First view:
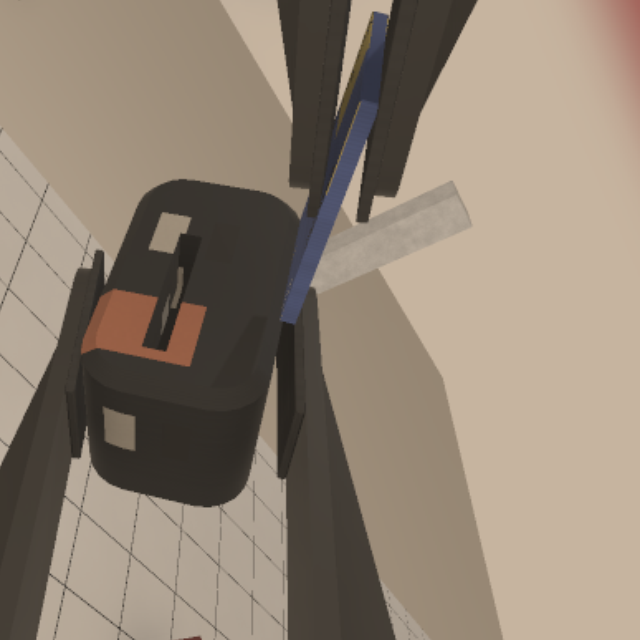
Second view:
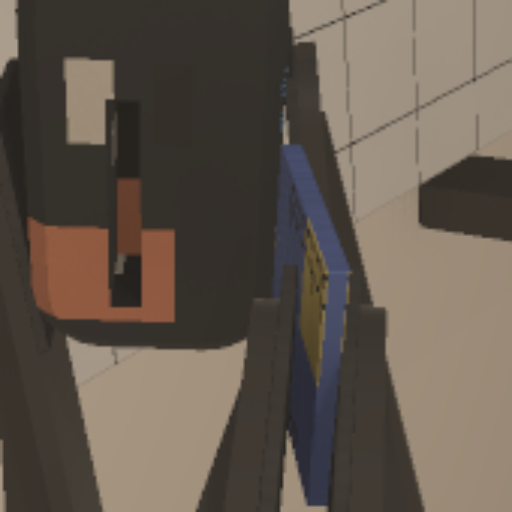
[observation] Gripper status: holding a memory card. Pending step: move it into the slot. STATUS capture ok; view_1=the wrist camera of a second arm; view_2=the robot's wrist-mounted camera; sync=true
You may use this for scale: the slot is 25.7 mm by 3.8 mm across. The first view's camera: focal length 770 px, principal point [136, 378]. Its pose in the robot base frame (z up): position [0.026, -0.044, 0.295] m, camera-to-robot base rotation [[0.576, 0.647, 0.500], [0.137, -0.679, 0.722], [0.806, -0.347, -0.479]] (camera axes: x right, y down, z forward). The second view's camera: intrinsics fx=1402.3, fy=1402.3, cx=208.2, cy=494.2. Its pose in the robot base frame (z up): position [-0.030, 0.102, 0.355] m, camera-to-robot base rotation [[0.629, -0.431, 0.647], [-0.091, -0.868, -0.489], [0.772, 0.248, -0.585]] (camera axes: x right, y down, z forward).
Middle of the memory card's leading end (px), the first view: [297, 268]
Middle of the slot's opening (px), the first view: [173, 288]
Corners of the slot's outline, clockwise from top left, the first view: [180, 233], [202, 237], [166, 351], [141, 346]
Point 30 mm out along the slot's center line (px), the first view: [183, 120]
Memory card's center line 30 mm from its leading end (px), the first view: [370, 70]
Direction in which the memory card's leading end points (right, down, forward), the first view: [-0.12, 0.66, 0.74]
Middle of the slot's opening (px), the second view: [124, 208]
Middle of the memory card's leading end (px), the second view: [284, 251]
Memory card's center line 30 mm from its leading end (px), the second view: [324, 384]
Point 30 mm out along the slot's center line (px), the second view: [100, 351]
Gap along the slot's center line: 9 mm
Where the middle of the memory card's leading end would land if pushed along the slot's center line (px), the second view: [283, 214]
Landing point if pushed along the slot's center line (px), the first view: [288, 310]
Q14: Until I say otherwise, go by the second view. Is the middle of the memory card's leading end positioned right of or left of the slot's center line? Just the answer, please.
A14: Right
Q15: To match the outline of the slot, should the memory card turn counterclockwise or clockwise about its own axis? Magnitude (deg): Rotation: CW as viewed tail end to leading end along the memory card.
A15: 0°
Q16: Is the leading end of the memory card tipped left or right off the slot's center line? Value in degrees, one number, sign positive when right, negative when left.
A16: -6
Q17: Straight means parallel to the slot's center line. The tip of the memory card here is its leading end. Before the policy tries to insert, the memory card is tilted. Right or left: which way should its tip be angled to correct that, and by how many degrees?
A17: Right, 6 degrees
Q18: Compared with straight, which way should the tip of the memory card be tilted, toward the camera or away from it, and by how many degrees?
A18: Toward the camera, 5°
